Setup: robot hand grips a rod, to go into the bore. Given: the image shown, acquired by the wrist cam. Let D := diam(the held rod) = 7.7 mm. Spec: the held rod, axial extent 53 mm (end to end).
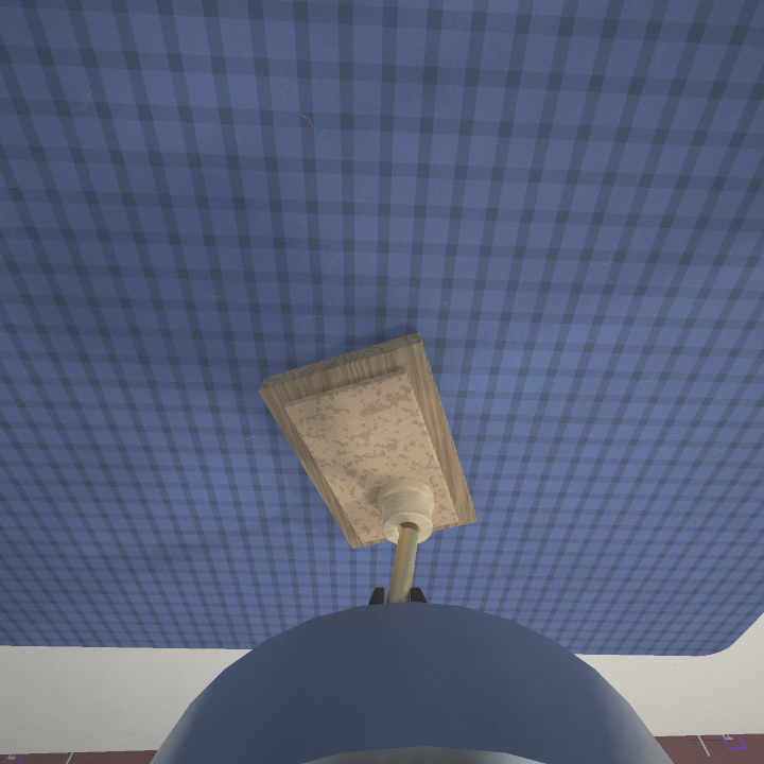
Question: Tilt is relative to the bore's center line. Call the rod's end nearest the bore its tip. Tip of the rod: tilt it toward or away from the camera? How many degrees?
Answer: Toward, 4°
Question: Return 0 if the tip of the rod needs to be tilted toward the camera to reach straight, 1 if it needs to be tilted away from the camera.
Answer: 0
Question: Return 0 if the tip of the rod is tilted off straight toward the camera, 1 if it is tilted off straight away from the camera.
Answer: 1
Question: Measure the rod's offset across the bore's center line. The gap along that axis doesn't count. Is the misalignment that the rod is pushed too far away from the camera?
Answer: No
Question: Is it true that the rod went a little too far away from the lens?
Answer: No
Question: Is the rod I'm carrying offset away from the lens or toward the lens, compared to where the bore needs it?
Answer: It's offset toward the lens.
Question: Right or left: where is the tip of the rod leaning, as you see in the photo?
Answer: right
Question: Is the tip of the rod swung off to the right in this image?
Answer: Yes.
